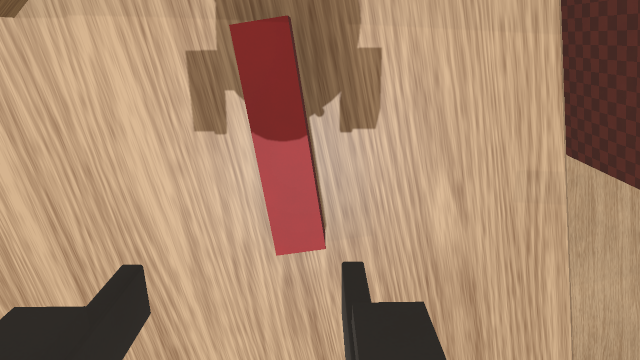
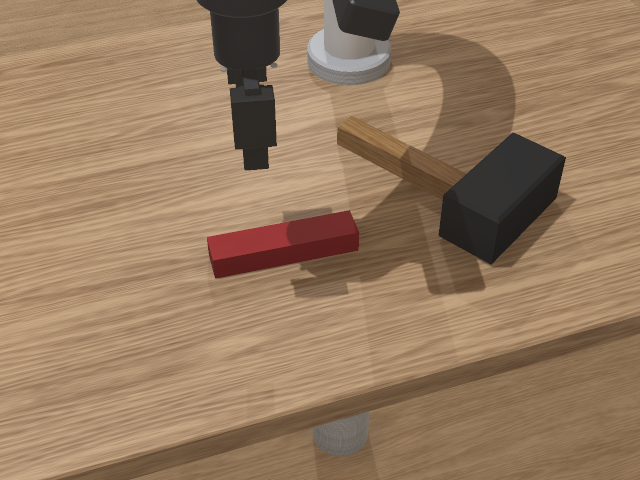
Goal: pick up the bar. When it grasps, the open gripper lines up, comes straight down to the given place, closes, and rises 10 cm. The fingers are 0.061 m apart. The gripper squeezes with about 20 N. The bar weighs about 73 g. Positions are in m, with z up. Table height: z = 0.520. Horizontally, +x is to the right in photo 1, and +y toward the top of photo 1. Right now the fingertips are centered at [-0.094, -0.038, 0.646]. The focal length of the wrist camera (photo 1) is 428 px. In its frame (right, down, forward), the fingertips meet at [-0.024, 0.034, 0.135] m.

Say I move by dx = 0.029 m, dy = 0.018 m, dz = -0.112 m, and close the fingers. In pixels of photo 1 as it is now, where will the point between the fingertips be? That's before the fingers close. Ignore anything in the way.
[329, 146]

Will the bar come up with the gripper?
No.

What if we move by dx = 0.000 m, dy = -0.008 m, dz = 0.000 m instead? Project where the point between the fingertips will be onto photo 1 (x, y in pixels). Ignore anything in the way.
[246, 310]

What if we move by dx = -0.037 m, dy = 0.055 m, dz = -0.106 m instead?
[201, 78]

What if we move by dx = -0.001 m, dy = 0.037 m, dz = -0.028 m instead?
[250, 152]

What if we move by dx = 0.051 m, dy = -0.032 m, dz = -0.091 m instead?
[369, 245]

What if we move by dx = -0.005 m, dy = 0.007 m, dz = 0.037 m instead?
[195, 348]

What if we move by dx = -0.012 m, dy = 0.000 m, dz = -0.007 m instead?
[210, 276]

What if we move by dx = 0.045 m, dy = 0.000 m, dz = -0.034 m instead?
[374, 239]

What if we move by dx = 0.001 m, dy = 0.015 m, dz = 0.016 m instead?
[236, 271]
